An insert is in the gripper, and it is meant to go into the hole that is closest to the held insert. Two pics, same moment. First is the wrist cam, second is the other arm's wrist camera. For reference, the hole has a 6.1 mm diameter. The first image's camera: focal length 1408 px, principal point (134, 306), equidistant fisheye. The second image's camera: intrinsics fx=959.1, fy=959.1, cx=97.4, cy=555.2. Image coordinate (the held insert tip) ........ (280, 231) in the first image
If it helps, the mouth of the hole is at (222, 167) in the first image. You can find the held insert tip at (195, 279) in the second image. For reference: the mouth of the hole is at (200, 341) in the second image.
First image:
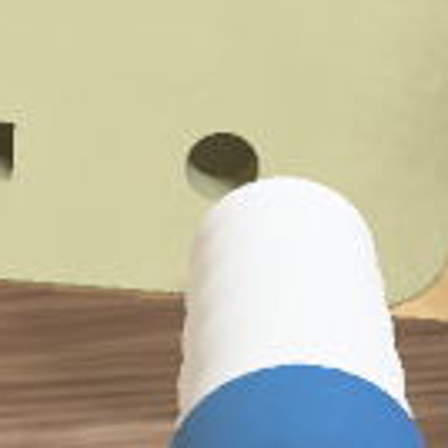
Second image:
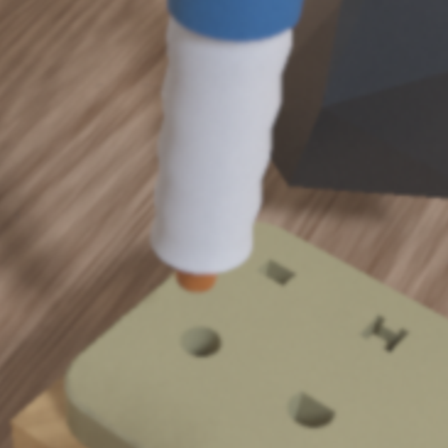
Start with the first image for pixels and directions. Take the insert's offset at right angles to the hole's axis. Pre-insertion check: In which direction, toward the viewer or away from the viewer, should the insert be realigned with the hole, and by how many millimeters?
Toward the viewer, 0.7 mm
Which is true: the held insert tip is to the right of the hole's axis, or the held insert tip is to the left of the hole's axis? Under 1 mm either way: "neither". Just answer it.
right
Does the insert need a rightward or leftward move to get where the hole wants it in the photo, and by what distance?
Leftward, 3.8 mm
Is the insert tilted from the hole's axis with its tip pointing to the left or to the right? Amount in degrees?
right, 2°
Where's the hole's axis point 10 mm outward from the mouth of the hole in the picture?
(225, 208)
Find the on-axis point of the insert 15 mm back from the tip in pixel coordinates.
(286, 317)
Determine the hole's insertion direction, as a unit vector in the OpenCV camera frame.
[0.03, -0.40, 0.92]
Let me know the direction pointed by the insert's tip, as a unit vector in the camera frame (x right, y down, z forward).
[0.07, -0.41, 0.91]
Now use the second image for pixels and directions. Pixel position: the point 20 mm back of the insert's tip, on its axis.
(214, 140)
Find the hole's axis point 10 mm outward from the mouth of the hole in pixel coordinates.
(208, 289)
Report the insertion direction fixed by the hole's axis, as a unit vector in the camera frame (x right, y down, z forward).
[-0.01, 0.52, 0.86]
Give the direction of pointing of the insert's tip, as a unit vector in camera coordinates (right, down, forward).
[-0.02, 0.55, 0.84]
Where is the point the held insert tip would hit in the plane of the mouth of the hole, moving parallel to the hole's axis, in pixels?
(185, 357)
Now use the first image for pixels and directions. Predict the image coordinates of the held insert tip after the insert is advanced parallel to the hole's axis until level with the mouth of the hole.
(268, 169)
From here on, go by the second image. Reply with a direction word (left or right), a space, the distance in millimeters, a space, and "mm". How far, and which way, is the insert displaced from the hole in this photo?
left 1.9 mm
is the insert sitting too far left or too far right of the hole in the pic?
too far left
